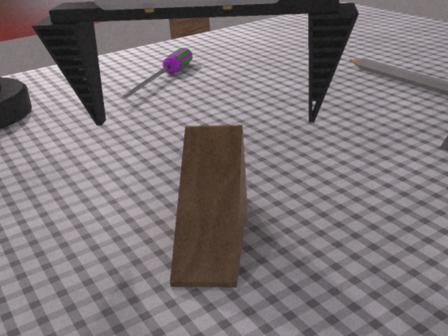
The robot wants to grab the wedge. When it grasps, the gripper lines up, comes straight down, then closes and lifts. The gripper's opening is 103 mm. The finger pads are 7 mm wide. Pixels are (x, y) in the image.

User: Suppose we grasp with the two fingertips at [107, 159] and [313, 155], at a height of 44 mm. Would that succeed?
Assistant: No.
